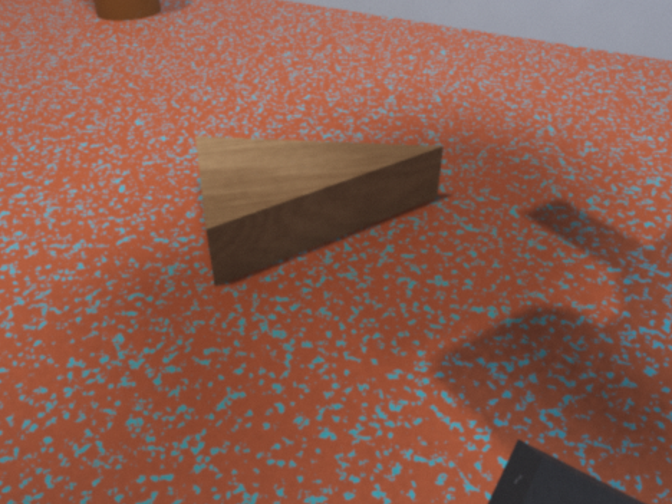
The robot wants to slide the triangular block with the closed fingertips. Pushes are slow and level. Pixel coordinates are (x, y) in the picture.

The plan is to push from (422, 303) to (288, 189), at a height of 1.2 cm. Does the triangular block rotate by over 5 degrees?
No
